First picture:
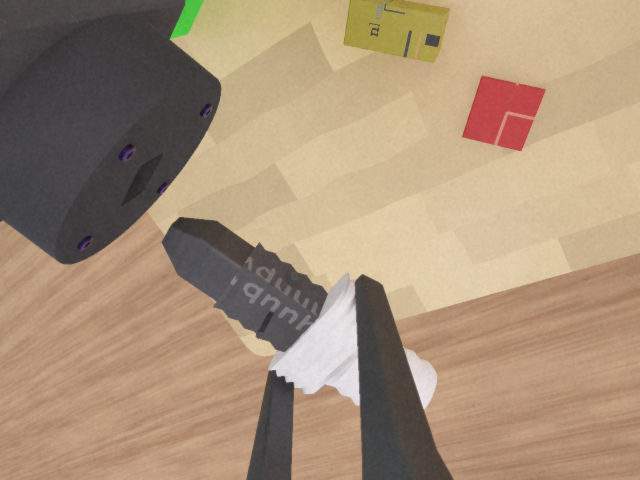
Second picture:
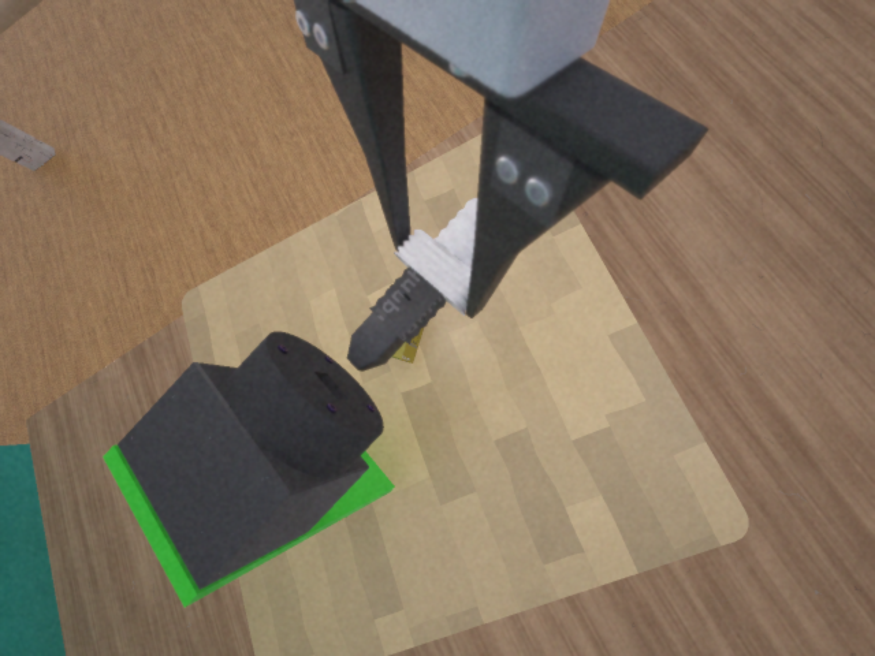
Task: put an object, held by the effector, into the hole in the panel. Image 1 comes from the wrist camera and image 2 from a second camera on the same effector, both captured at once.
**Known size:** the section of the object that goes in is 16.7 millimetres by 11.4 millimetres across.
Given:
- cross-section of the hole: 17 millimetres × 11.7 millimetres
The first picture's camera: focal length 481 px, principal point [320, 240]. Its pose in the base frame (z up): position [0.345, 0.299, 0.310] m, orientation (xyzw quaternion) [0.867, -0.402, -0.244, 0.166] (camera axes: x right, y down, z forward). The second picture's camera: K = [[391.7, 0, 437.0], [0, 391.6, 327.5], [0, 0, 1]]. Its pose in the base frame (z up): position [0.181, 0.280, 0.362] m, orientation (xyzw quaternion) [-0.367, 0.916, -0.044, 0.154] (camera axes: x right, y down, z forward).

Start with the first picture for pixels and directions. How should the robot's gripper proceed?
Tilt the object's rear end 3 degrees down in the image, pivoting on its tip. Move the object 6.0 mm up in the image and 1.6 mm away from the camera. Then guide it straight in.
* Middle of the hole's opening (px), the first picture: [141, 179]
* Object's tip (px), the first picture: [170, 229]
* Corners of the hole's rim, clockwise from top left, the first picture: [140, 166], [164, 151], [143, 191], [119, 208]
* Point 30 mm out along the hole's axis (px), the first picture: [225, 245]
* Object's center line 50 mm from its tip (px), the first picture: [314, 328]
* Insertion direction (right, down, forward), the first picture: [-0.78, -0.62, -0.09]
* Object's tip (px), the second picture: [354, 365]
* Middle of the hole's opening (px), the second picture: [331, 385]
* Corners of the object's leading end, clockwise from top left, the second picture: [346, 358], [351, 359], [362, 371], [357, 370]
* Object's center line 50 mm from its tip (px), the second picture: [433, 279]
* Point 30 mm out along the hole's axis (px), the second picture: [377, 336]
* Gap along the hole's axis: 15.3 mm
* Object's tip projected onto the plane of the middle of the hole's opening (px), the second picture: [330, 390]
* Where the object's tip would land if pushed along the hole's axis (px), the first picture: [126, 195]
